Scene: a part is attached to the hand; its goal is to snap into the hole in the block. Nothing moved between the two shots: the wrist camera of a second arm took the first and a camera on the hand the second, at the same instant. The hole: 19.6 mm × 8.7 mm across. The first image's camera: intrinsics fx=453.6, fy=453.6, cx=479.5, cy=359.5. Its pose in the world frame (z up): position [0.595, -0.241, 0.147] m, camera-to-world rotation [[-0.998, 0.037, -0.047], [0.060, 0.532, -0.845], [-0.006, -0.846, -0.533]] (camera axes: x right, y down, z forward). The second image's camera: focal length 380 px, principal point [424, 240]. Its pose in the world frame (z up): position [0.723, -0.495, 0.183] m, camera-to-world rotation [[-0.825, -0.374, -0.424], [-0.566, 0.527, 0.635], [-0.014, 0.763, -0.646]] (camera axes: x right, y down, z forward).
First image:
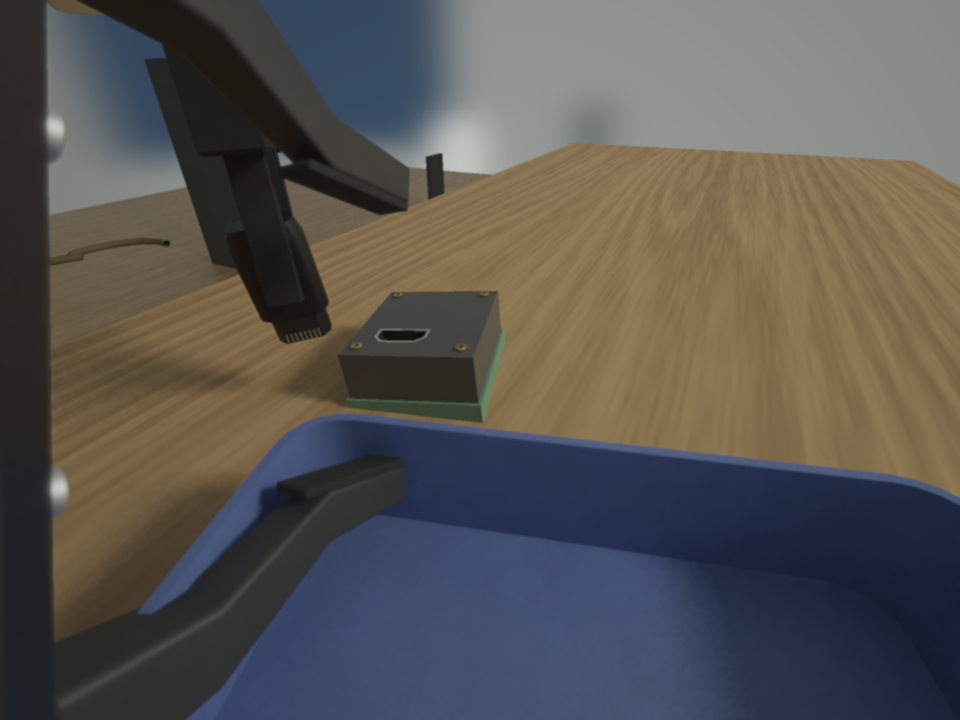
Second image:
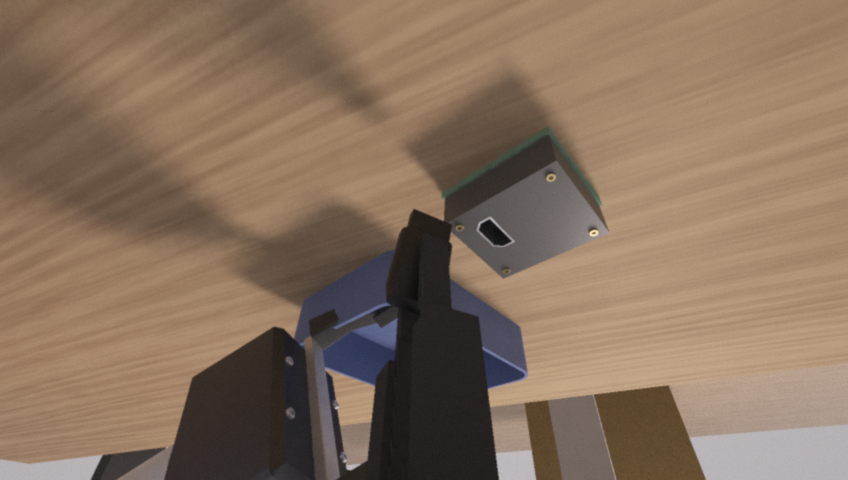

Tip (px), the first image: [306, 334]
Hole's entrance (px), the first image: [401, 335]
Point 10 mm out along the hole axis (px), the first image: [396, 312]
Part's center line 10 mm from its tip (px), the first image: [296, 312]
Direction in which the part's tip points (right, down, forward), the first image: [0.10, 0.77, 0.63]
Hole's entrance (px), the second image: [493, 234]
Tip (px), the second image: [429, 221]
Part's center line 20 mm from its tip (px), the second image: [422, 256]
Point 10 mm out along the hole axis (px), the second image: [495, 249]
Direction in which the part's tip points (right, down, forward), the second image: [0.16, -0.78, 0.61]
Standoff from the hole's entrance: 7.8 mm
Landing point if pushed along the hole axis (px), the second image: [430, 209]
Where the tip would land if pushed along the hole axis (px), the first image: [312, 352]
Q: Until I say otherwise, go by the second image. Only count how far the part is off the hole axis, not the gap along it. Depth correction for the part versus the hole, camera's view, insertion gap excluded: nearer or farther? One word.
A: farther
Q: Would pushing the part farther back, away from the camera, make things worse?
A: No
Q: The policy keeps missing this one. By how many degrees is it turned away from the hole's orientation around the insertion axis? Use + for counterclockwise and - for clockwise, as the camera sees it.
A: 24°
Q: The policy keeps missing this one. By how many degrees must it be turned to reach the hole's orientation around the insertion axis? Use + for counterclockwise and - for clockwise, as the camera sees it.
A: -24°
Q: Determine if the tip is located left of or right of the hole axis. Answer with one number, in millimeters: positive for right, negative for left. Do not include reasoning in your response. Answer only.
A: -29.9
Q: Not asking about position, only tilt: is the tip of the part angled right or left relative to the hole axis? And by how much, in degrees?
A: 6° right
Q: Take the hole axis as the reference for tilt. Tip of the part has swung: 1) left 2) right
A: 2
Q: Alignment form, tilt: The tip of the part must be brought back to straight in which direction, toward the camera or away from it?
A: The tip must be brought back 5° away from the camera.
